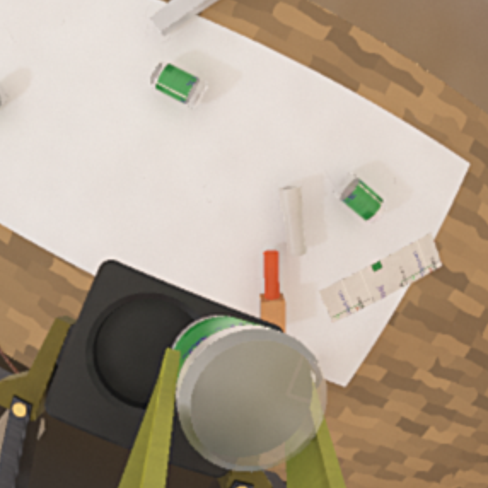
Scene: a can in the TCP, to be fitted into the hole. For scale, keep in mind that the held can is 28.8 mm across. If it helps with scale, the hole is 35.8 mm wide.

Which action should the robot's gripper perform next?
Shift the can 20.3 mm left. Then slide it straight in.
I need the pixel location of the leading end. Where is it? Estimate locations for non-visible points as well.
x=217, y=362
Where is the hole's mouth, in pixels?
x=149, y=356
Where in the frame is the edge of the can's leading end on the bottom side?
x=217, y=402
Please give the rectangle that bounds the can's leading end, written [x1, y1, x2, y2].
[176, 322, 258, 402]
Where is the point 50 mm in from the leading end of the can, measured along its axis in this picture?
x=258, y=405
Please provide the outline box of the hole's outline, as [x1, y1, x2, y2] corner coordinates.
[91, 298, 207, 411]
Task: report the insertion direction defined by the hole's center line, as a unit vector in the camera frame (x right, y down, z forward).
[-0.14, 0.21, 0.97]
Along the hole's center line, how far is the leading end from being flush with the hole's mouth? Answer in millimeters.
Unclear from nearly end-on: about 3 to 17 mm. A look from the side would help.
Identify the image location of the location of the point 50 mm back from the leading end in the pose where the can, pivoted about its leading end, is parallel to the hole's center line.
x=256, y=405
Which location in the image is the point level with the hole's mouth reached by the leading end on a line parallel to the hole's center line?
x=215, y=360
